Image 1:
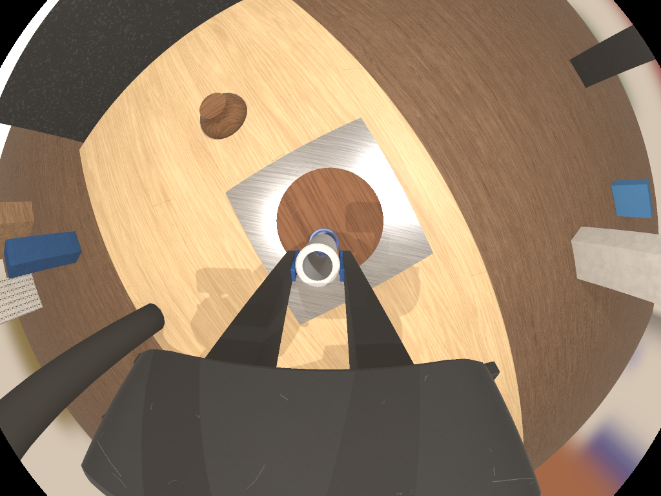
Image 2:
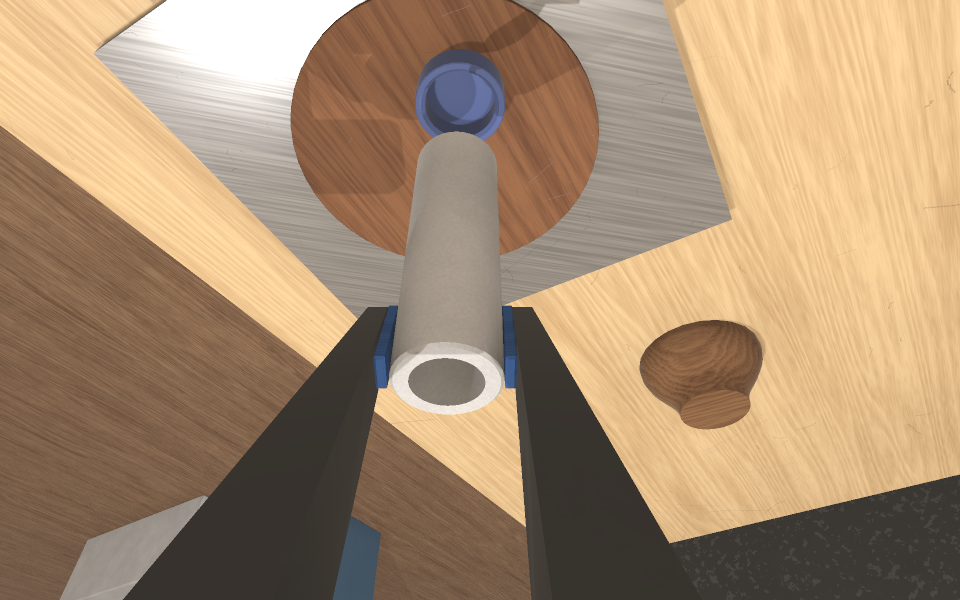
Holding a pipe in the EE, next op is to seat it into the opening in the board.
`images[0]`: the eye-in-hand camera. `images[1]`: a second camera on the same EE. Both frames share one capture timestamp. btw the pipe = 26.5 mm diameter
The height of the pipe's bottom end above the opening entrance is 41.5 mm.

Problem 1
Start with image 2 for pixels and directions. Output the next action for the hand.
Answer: It's lined up and straight, so push it straight in.
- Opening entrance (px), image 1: (323, 243)
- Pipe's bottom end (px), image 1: (322, 247)
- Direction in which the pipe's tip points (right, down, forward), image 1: [0.00, -0.12, 0.99]
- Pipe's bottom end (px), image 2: (457, 167)
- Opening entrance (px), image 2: (459, 107)
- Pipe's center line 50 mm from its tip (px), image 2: (452, 267)
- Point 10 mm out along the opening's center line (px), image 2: (459, 120)
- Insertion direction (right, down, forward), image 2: [0.00, -0.71, 0.71]
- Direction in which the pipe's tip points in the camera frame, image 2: [0.00, -0.70, 0.71]
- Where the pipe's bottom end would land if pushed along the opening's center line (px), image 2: (460, 107)
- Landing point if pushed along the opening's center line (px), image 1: (323, 243)

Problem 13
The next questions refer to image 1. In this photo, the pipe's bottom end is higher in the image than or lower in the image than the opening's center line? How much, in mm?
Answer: 0 mm
